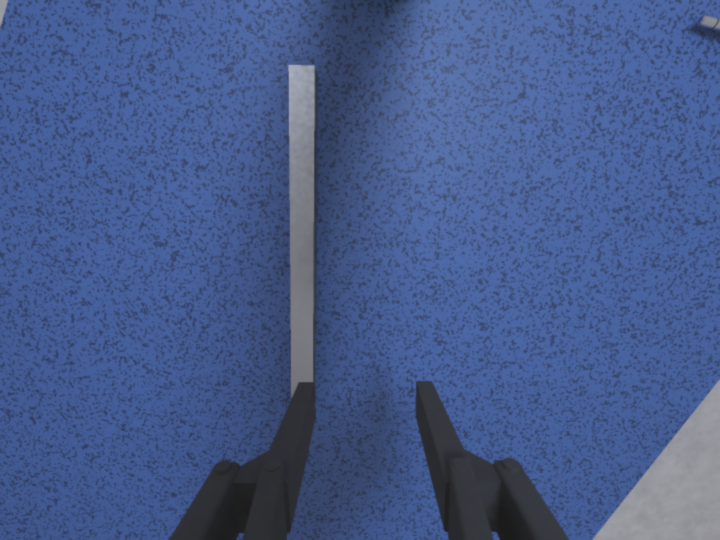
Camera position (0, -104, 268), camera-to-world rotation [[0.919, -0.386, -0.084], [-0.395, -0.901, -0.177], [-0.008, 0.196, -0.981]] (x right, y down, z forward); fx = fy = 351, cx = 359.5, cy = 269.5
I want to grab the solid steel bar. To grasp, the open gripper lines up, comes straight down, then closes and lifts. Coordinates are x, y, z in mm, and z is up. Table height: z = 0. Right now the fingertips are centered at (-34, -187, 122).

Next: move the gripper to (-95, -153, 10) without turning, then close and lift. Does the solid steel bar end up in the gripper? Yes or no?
No

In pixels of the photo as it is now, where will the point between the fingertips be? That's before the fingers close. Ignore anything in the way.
(273, 309)

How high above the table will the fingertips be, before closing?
10 mm

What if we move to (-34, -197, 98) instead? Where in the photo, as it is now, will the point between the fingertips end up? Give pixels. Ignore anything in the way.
(372, 388)

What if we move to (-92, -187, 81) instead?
(273, 395)
